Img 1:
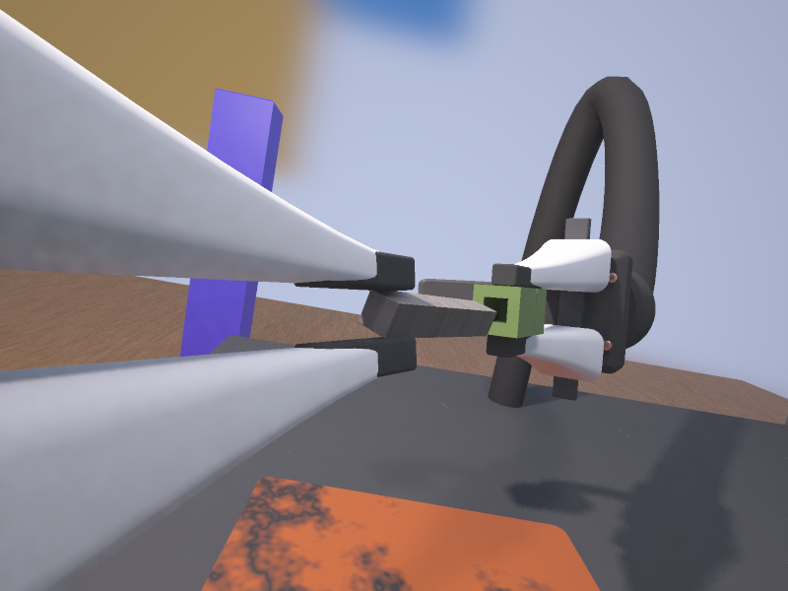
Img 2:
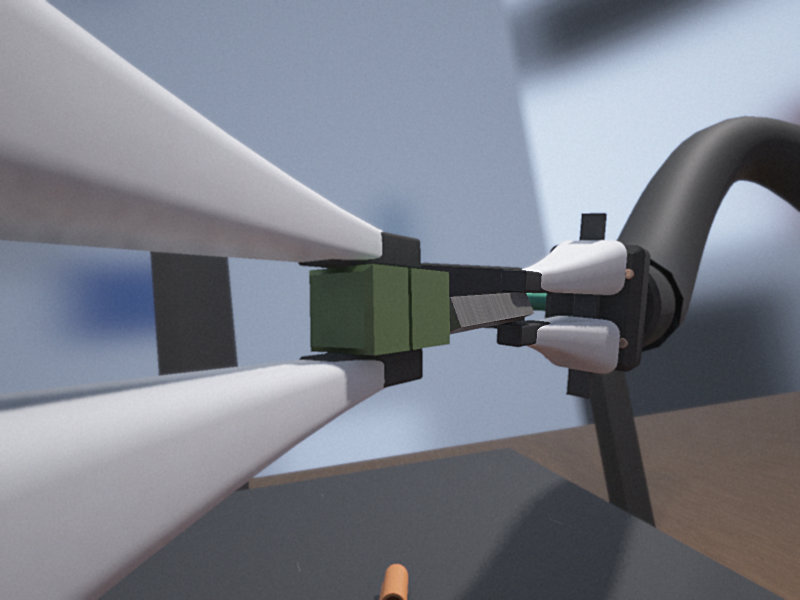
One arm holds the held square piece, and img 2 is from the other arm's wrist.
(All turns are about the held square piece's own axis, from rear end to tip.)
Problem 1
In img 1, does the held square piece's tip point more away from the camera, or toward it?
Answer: away

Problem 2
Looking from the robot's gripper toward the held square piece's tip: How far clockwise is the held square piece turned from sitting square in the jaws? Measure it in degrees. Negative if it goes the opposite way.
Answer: 26

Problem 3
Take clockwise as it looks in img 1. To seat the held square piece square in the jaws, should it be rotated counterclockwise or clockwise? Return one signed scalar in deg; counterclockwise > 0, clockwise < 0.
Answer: 26

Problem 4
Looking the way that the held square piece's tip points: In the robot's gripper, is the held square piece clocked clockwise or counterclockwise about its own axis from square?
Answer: clockwise

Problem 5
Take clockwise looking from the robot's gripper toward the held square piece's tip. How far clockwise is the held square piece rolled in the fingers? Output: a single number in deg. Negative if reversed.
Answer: 26

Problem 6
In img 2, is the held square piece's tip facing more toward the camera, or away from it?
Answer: toward
